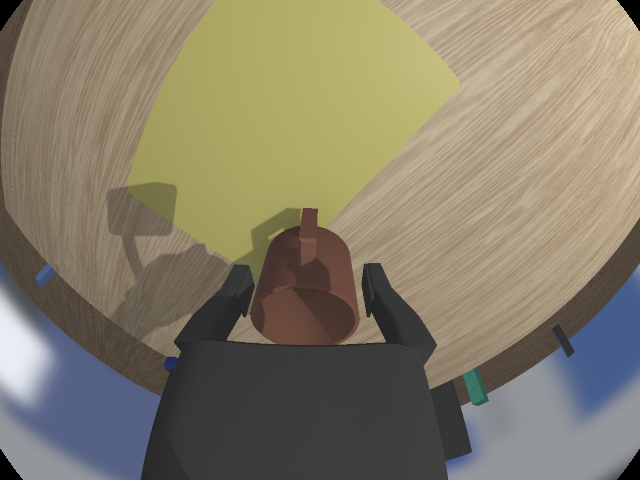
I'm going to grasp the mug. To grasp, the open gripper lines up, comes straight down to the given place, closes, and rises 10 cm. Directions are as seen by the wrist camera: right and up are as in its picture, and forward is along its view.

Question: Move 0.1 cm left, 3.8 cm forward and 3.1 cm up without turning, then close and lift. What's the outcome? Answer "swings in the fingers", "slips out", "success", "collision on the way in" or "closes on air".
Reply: success

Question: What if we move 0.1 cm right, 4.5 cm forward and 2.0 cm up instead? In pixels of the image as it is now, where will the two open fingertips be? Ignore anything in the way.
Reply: (269, 240) and (352, 239)

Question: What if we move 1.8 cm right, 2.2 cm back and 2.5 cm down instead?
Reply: (278, 331) and (404, 327)
